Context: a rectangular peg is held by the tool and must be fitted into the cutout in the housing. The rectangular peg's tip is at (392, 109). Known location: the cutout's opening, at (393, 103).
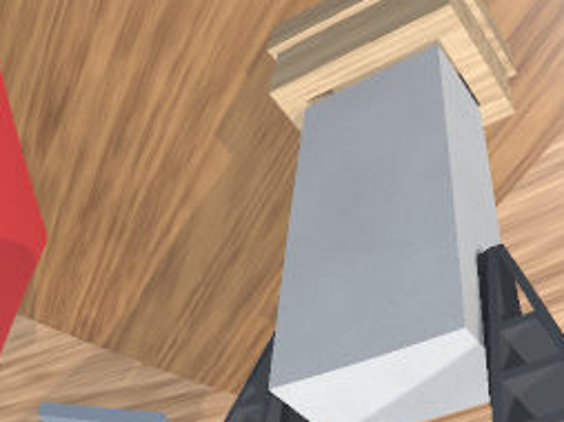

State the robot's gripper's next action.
It's lined up and straight, so slide it straight in.
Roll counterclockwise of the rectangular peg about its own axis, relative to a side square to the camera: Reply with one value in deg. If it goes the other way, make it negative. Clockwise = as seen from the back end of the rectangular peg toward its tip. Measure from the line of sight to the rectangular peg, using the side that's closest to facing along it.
29
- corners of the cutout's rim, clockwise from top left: (305, 101), (437, 37), (480, 104), (353, 161)
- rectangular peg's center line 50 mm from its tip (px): (394, 272)
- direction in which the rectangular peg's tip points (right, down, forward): [0.00, -0.57, 0.82]
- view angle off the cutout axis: 37°
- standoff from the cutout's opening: 2.4 mm
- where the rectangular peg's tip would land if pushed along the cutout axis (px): (393, 103)
